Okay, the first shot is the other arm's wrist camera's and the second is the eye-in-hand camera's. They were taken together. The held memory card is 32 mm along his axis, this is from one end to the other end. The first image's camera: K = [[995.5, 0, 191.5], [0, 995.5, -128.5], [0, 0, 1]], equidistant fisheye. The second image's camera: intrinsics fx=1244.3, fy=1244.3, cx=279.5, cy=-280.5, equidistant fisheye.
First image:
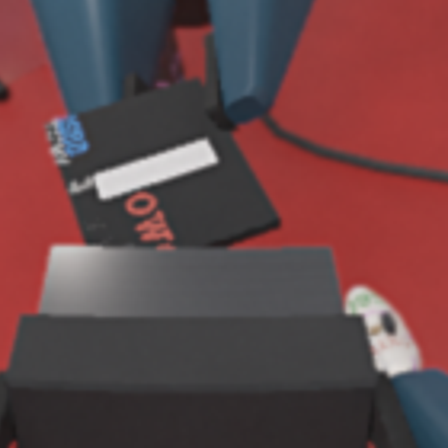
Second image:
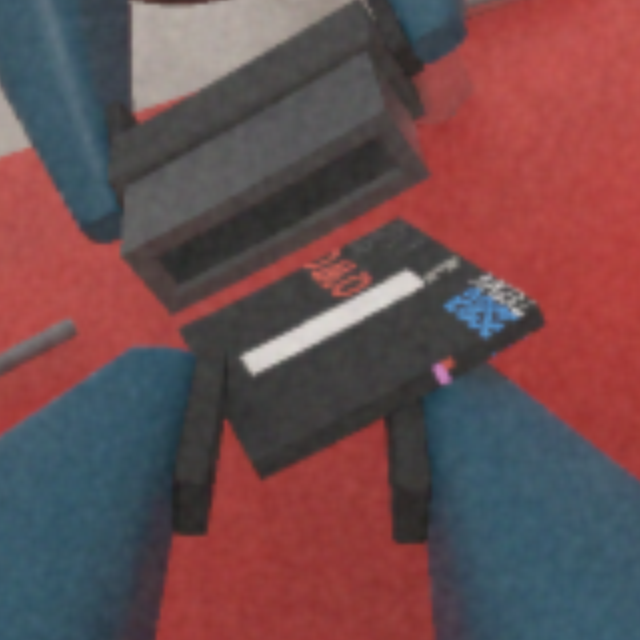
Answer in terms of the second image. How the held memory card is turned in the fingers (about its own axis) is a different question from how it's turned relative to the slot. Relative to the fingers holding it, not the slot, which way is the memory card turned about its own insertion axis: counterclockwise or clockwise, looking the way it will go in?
Counterclockwise
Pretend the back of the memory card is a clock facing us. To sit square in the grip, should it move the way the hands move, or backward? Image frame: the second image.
It should move the way the hands move, 26°.
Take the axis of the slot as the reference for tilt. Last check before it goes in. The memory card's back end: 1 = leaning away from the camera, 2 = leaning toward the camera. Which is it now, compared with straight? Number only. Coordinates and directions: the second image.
2
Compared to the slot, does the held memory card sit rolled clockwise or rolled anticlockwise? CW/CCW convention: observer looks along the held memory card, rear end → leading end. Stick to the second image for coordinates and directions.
Clockwise
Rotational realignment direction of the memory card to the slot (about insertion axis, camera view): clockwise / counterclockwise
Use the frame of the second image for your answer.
counterclockwise
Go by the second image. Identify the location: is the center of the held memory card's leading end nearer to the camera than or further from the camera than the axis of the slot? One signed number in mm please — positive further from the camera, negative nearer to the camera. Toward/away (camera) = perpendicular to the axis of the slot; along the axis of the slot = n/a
2.1
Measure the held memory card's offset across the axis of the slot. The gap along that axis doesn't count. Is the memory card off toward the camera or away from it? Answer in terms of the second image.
away
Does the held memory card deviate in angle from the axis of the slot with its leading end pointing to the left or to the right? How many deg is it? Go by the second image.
Left, 12°
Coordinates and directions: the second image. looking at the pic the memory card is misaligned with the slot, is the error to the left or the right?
to the right
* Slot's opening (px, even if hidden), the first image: [192, 281]
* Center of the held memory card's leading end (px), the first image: [191, 255]
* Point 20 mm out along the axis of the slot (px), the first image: [192, 190]
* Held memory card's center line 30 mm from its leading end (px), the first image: [126, 112]
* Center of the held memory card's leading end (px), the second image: [293, 281]
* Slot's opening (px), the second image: [274, 218]
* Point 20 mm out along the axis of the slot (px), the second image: [290, 338]
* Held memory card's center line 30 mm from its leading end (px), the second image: [394, 385]
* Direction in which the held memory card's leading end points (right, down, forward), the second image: [-0.24, 0.16, 0.96]
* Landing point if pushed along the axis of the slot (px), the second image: [287, 234]
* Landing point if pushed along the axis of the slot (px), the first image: [191, 296]
